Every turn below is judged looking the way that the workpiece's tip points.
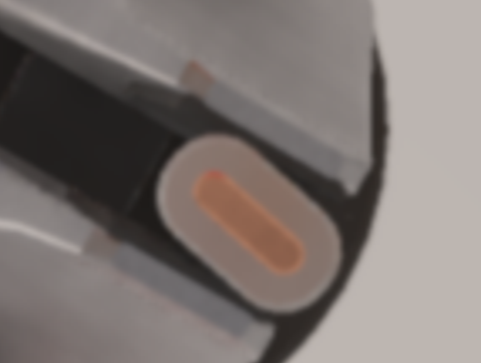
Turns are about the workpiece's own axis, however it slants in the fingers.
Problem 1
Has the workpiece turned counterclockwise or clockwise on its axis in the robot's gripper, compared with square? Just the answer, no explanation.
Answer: Counterclockwise
